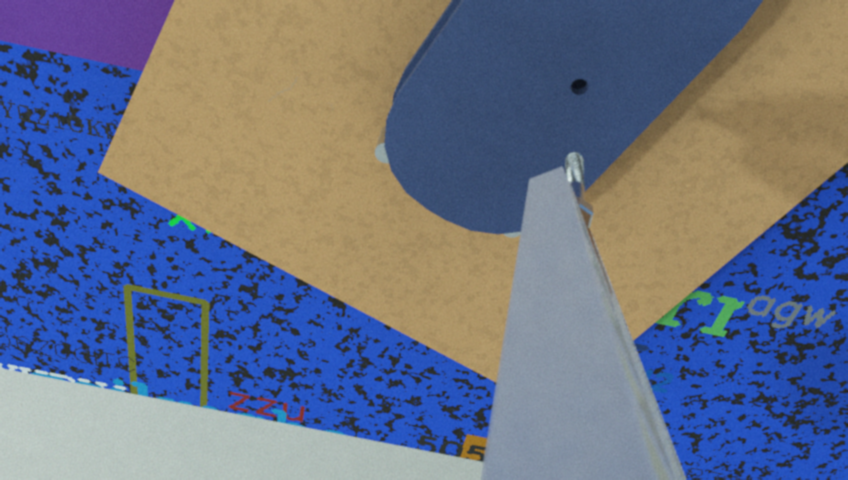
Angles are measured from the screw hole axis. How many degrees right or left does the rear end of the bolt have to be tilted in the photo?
2.8° right.
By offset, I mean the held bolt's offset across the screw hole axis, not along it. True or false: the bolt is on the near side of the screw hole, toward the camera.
False
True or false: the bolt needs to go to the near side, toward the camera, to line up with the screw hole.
True
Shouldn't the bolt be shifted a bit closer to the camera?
Yes
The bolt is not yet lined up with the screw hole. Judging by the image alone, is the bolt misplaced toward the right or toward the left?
Toward the left
